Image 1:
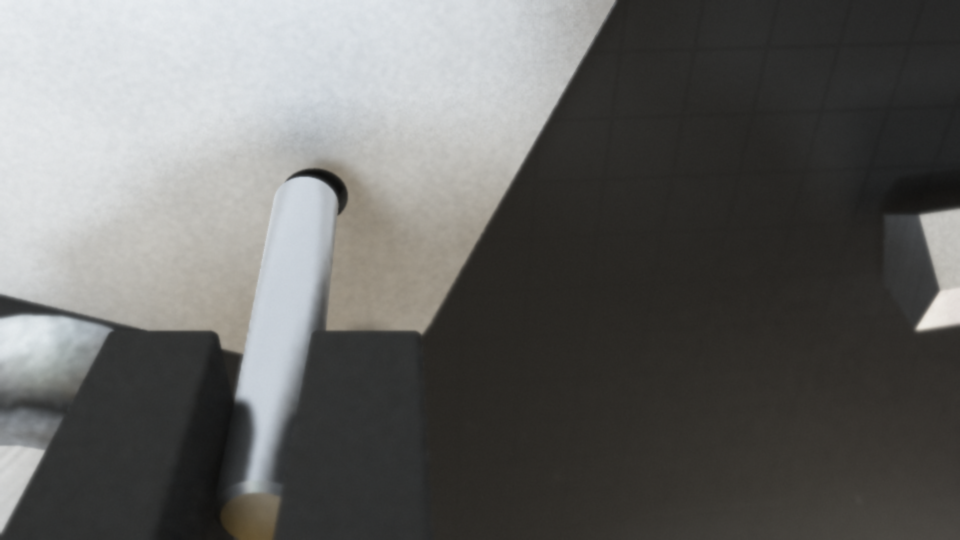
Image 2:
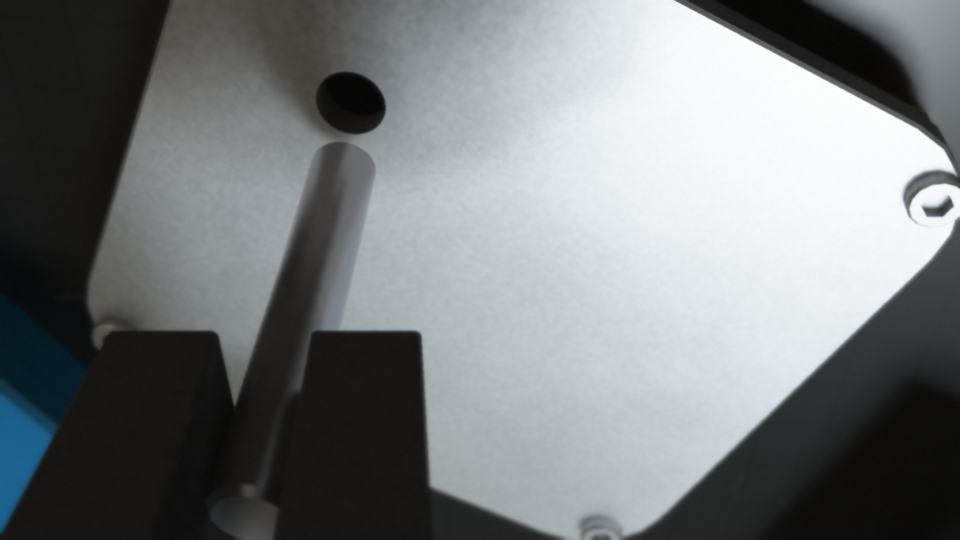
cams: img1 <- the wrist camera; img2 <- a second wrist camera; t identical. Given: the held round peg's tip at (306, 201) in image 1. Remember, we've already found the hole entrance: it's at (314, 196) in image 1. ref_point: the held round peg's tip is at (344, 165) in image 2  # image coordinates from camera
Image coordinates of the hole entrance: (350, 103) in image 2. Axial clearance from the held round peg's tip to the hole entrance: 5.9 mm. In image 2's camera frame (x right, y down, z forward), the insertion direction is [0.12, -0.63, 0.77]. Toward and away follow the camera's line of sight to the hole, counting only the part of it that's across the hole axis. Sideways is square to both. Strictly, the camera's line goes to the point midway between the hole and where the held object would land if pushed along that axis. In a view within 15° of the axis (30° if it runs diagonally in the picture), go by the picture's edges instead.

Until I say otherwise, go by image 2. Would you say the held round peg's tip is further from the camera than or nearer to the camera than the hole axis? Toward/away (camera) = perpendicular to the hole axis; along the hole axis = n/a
further
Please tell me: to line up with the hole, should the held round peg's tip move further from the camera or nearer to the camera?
nearer
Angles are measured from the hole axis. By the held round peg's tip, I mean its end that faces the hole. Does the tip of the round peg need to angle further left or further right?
Further right
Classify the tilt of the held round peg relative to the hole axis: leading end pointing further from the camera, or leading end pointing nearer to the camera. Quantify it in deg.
nearer, 1°
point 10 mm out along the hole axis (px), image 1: (313, 253)
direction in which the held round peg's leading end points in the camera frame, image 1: [-0.06, -0.59, 0.81]
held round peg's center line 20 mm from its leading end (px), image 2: (306, 307)
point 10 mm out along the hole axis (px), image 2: (327, 157)
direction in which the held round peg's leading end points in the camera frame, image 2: [0.06, -0.67, 0.74]
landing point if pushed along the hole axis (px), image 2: (357, 133)
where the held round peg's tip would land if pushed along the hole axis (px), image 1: (307, 169)
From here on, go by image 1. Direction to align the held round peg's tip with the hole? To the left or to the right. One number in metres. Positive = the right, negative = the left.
0.0008
